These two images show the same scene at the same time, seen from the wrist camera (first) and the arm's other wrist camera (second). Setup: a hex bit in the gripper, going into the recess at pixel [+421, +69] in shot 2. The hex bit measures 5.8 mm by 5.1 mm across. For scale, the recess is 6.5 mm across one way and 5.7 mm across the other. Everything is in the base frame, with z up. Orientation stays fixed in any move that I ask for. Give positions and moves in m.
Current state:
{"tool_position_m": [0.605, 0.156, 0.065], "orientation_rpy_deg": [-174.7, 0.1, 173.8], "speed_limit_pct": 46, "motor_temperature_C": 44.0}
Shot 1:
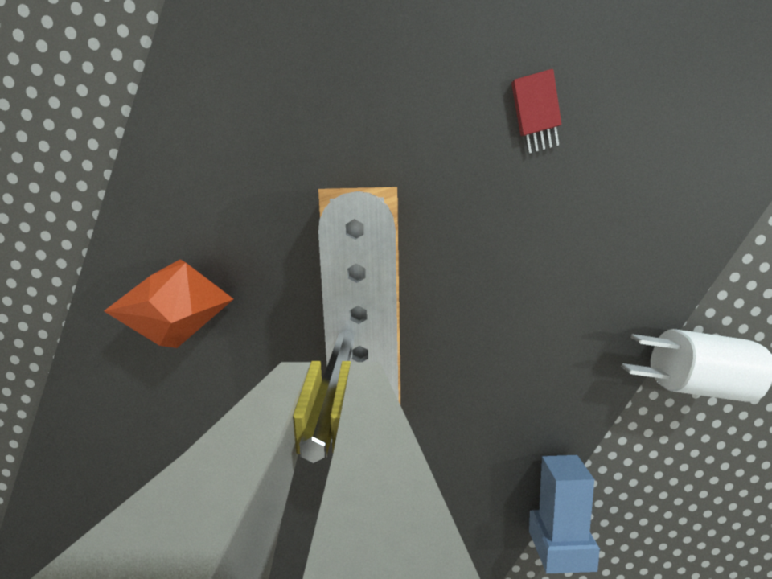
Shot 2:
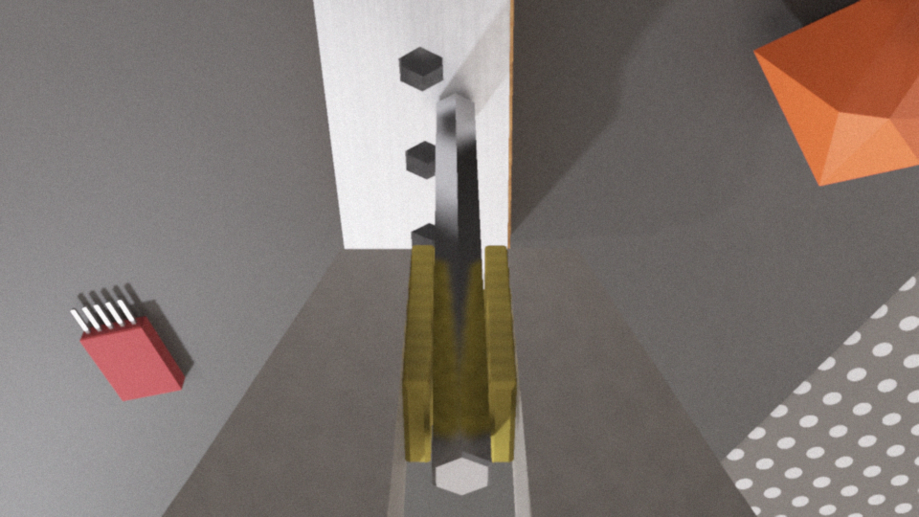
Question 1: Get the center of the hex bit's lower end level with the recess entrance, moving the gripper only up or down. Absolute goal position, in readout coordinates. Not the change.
[0.605, 0.156, 0.065]
